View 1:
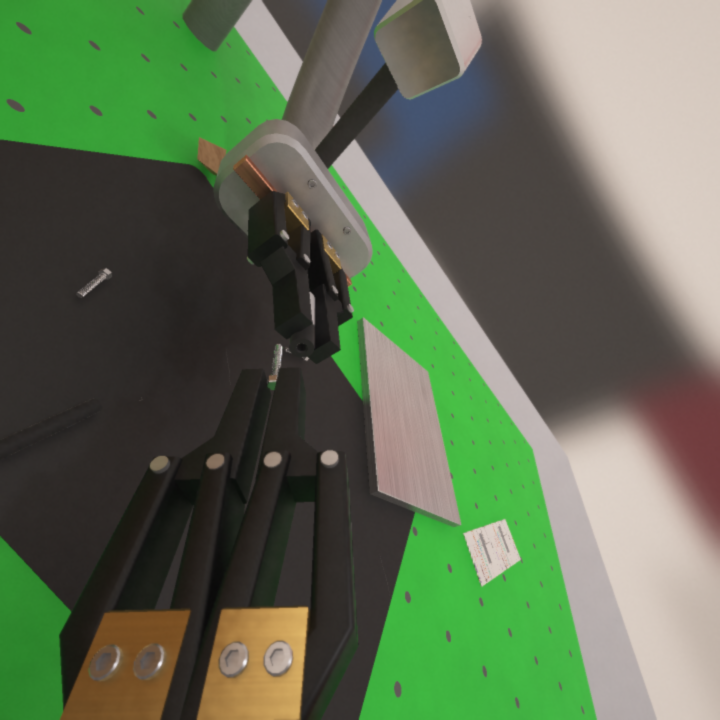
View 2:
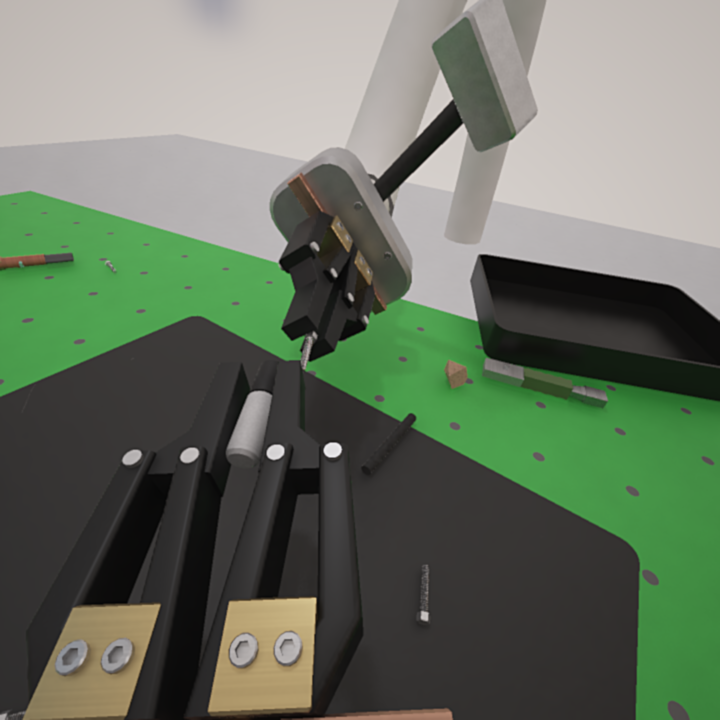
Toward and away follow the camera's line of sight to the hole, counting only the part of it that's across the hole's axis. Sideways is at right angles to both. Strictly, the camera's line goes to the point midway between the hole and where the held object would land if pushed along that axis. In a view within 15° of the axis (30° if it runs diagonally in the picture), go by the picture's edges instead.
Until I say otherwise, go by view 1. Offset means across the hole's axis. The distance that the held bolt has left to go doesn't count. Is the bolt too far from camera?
No
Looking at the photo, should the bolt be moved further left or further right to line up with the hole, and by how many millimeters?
Further right, 9 mm
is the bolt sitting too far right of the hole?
no
